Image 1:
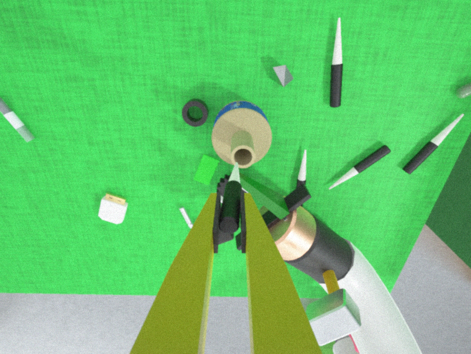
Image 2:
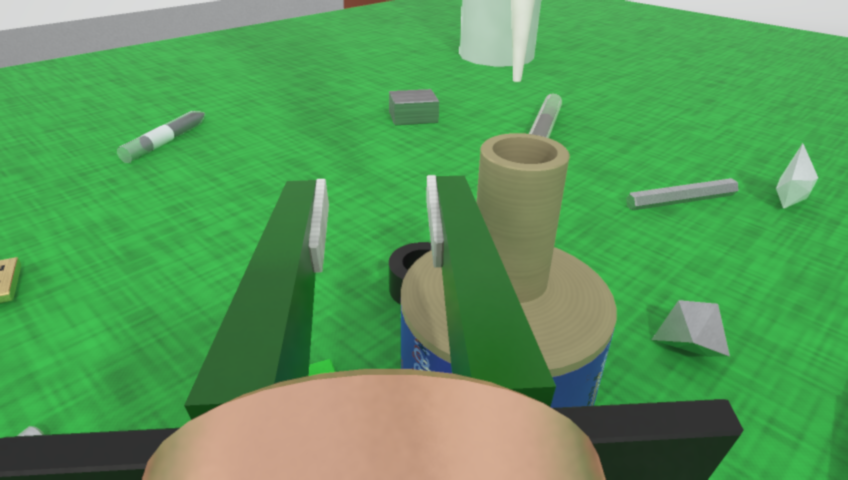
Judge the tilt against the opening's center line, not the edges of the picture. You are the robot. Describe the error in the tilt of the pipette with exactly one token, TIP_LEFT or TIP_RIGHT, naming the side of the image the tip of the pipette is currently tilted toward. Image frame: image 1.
TIP_RIGHT
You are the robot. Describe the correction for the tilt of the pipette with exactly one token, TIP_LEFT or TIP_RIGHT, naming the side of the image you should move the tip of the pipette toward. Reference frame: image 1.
TIP_LEFT
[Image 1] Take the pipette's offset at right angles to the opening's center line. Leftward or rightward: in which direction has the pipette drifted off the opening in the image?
Leftward
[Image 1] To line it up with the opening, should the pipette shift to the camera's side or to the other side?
the other side
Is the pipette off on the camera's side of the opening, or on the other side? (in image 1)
the camera's side
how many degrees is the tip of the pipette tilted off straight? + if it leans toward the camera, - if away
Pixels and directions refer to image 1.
-2°
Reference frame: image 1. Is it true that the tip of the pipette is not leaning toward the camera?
Yes
